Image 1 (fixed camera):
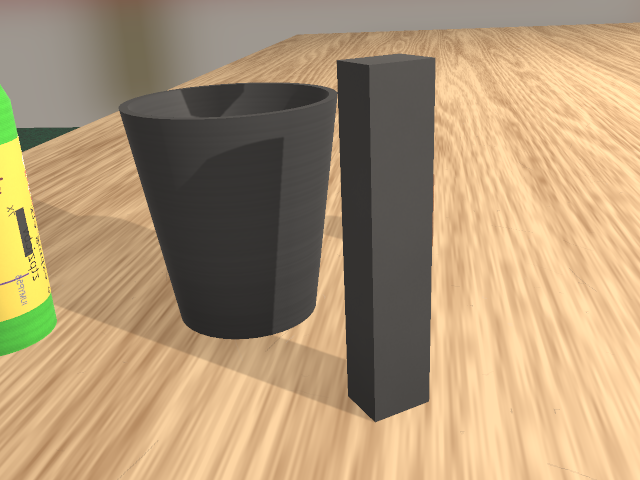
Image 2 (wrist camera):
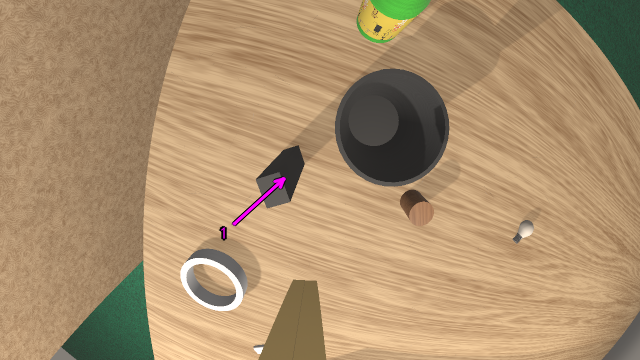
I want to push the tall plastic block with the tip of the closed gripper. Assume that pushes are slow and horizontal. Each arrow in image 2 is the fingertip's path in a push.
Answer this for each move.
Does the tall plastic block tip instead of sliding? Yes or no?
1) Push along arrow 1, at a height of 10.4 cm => Yes
